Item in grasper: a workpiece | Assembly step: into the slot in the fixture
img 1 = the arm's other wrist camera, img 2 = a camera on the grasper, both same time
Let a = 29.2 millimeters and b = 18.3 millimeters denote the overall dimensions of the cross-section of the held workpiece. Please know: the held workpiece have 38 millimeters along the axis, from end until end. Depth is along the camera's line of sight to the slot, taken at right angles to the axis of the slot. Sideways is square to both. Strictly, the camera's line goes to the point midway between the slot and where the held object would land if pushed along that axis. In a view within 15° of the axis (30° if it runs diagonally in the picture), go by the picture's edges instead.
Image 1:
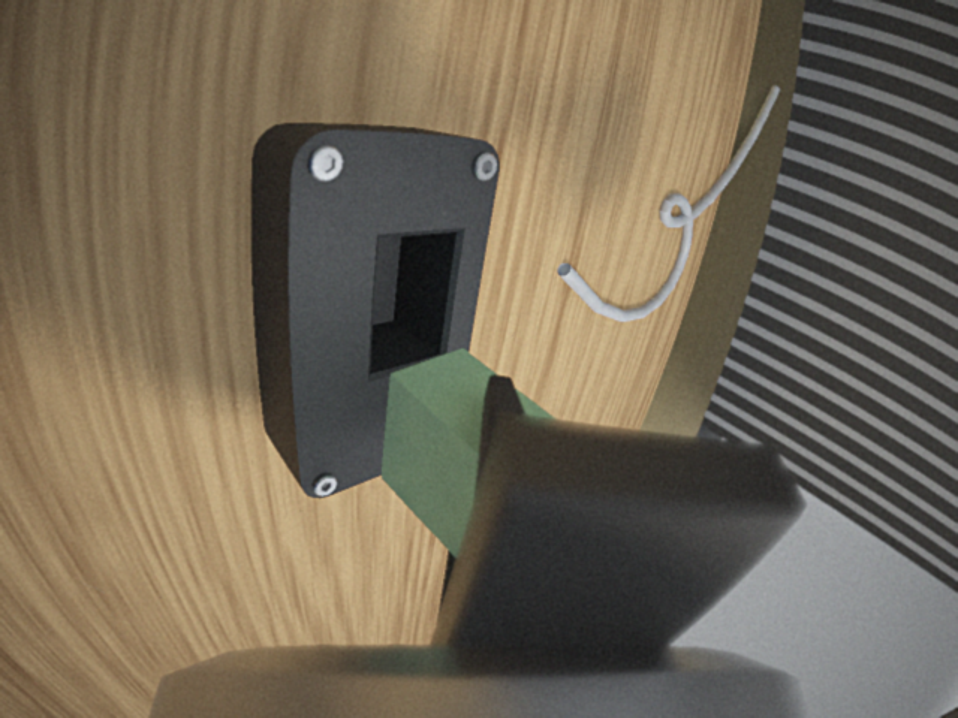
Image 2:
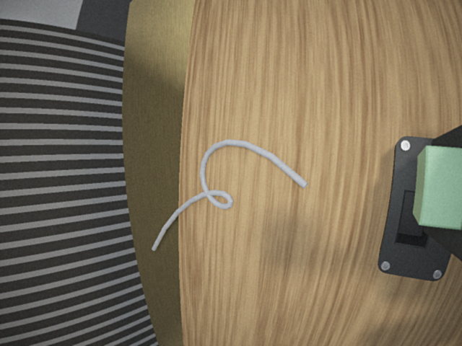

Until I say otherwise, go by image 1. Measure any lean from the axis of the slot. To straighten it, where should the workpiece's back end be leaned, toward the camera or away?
It should be leaned toward the camera.
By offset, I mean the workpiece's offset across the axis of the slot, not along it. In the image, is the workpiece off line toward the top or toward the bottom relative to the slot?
Toward the bottom
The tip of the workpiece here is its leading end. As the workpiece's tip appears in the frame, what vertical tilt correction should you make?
Tip tilted down
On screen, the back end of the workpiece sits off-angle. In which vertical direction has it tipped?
Down
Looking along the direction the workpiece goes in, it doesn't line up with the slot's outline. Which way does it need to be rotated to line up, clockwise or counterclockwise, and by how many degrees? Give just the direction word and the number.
clockwise 2
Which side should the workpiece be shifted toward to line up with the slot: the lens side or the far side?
the lens side
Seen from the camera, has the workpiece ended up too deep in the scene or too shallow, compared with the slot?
Too deep
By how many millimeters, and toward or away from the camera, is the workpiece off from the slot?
11 mm away from the camera.
